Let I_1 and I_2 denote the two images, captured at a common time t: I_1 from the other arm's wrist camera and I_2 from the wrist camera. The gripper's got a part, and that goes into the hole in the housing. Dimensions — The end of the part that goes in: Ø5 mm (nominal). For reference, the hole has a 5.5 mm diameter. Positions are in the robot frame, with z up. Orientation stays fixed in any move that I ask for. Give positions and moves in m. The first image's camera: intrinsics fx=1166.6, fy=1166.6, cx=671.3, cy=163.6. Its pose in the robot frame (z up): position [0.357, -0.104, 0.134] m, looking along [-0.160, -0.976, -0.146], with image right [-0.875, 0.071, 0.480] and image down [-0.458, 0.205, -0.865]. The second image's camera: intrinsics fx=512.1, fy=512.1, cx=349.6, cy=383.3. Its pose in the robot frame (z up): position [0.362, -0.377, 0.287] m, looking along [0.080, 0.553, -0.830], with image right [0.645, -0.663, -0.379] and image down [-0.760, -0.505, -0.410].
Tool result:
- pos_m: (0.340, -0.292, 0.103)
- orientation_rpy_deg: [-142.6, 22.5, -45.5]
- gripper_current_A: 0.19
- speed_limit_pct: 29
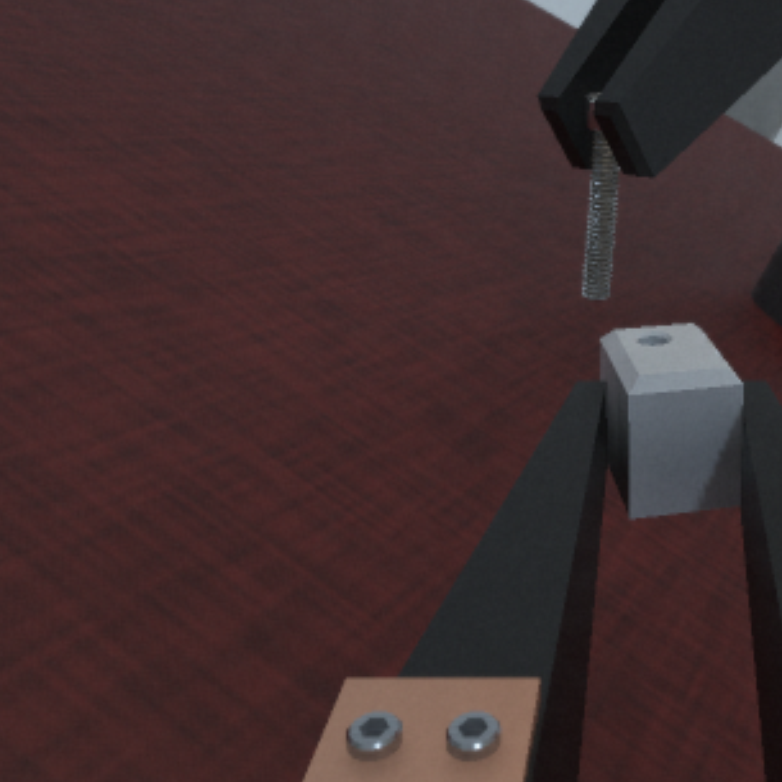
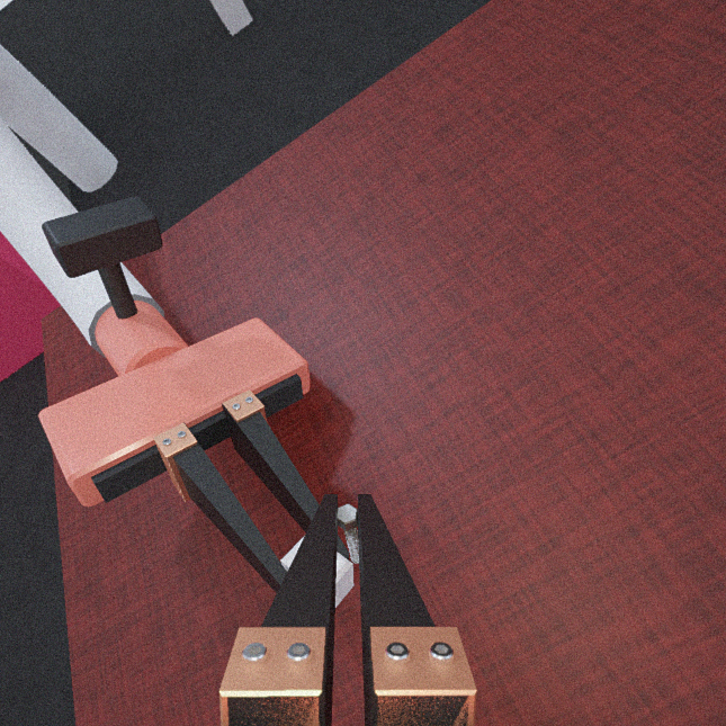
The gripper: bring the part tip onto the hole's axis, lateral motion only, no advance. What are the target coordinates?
(0.332, -0.283, 0.108)
